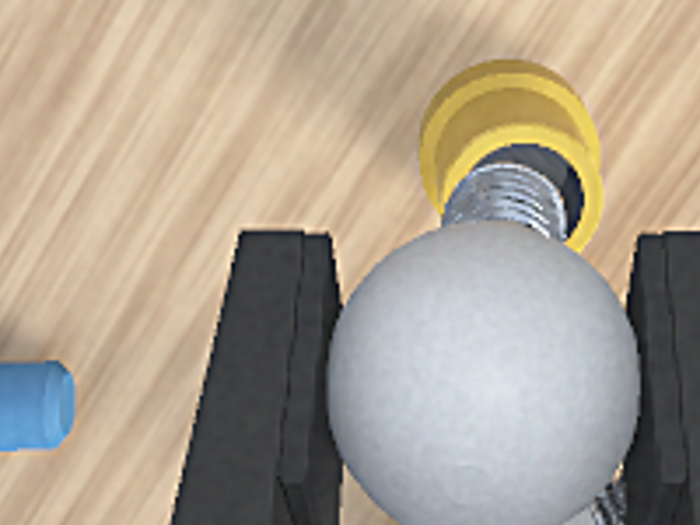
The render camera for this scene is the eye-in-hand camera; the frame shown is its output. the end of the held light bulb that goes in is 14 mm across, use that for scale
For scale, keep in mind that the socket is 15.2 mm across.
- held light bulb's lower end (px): (505, 215)
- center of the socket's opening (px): (522, 202)
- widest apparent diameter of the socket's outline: 125 px
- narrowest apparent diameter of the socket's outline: 115 px
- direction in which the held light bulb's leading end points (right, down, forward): [0.07, -0.39, 0.92]
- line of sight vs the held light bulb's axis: 29°
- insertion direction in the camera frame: [-0.08, -0.29, 0.95]
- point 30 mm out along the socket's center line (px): (553, 315)
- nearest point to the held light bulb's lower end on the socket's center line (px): (530, 232)
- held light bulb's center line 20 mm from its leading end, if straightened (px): (523, 292)
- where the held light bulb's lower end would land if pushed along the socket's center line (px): (498, 185)
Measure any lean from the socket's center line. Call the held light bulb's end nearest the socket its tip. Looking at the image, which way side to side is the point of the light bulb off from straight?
Right
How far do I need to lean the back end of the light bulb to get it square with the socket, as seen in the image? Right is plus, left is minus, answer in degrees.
10°
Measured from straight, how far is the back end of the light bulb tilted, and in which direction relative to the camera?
4°, away from the camera
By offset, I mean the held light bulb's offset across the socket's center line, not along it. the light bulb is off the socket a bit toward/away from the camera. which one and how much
toward, 3 mm
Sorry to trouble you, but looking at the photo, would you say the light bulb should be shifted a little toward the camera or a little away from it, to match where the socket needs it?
away
